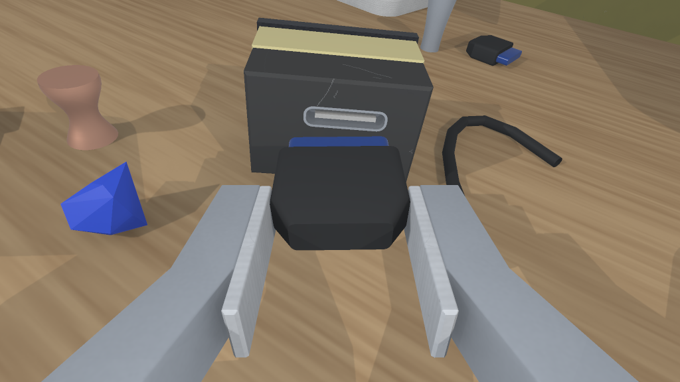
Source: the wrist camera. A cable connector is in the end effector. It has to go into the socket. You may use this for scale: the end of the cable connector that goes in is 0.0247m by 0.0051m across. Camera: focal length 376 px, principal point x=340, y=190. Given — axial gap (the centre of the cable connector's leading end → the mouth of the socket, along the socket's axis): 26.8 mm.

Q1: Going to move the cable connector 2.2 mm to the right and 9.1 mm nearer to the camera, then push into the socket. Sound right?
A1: No. That move goes the wrong way. Turn the cable connector 6 degrees clockwise, as seen from its tail end. Move the cable connector 2.2 mm to the right and 9.1 mm further from the camera. Then push it straight in.
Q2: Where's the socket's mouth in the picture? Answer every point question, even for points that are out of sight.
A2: x=345, y=119
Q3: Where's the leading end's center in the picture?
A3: x=338, y=144
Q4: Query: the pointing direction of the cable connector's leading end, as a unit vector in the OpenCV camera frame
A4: [-0.02, -0.67, 0.74]
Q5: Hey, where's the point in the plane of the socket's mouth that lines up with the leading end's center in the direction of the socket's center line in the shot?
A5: x=337, y=93
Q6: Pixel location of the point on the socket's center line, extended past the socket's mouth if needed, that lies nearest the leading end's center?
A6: x=348, y=172
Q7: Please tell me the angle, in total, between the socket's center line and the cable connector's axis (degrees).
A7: 0 degrees
